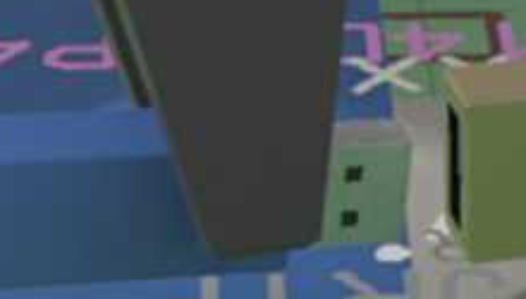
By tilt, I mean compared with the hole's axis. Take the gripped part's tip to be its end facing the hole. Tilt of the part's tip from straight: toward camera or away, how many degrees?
Away, 2°
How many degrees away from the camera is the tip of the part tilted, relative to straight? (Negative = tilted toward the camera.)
2°
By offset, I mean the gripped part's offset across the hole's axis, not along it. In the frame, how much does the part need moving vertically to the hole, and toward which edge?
1 mm, toward the top edge
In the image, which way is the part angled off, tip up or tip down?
Tip down
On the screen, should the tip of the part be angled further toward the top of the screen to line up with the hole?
Yes
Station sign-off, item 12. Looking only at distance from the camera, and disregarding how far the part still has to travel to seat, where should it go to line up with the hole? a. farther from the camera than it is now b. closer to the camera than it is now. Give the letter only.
a
